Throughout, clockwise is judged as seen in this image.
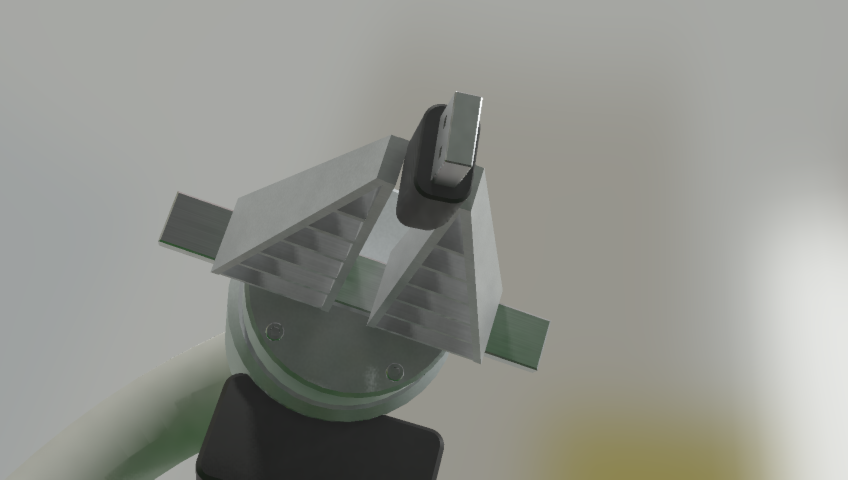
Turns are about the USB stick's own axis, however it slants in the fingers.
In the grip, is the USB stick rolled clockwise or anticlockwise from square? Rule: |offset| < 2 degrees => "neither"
Anticlockwise

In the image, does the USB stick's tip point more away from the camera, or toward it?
Toward
